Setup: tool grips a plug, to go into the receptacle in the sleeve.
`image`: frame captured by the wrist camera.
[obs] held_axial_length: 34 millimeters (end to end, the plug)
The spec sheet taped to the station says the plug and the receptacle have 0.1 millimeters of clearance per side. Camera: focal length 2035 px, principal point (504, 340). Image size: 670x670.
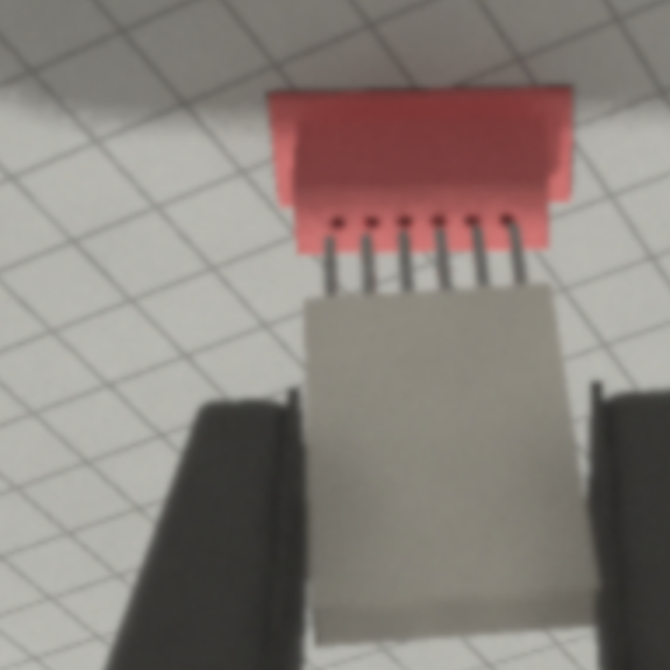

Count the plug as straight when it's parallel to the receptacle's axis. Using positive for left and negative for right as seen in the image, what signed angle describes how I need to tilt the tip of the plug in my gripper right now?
-4°
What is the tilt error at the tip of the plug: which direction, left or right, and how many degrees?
Left, 4°
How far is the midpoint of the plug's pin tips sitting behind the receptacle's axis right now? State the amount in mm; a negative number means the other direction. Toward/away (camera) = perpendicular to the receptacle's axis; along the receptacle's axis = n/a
-7.7
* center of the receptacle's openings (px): (421, 222)
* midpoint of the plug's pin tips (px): (421, 234)
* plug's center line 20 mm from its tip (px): (440, 443)
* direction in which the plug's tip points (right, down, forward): [-0.09, -0.68, 0.73]
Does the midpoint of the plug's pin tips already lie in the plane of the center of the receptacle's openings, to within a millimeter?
no
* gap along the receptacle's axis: 10.4 mm
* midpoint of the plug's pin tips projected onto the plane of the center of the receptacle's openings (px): (422, 141)
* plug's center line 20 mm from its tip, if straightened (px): (419, 445)
